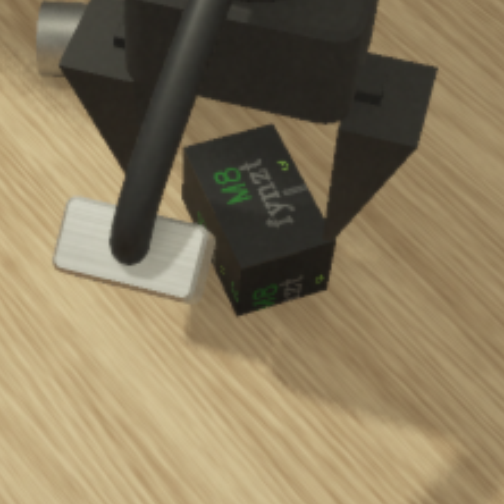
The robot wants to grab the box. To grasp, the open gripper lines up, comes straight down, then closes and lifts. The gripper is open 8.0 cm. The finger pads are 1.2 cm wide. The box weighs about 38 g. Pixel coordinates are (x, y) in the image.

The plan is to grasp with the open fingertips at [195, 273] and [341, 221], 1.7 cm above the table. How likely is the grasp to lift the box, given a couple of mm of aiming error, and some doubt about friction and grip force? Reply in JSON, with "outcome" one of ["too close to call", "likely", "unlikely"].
{"outcome": "likely"}
